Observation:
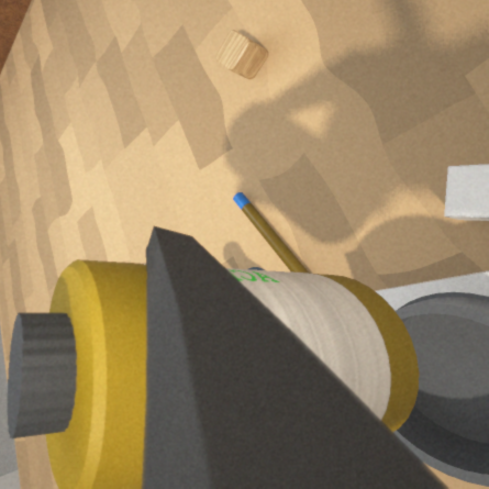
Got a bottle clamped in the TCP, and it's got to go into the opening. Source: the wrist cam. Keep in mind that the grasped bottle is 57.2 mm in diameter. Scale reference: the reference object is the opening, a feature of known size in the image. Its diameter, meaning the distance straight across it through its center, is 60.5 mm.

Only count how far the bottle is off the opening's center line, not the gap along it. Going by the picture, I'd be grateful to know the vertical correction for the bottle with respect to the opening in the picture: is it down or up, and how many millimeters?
Down, 18.8 mm
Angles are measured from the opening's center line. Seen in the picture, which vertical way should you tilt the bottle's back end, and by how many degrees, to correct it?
Down, 4°
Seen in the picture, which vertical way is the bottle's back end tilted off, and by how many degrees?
Up, 4°
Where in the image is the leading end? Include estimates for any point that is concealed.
[337, 351]
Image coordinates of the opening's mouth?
[450, 389]
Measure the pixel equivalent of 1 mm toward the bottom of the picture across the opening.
2.5
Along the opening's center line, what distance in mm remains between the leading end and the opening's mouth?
48.8 mm
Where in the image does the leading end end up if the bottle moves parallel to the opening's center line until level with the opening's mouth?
[382, 332]
